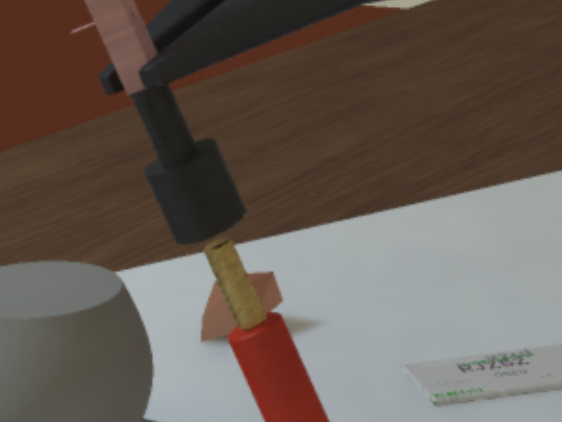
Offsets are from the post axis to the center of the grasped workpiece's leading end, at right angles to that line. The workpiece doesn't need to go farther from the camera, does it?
Yes, it does.
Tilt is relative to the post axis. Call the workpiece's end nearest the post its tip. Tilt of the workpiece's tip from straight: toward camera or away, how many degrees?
Away, 5.0°
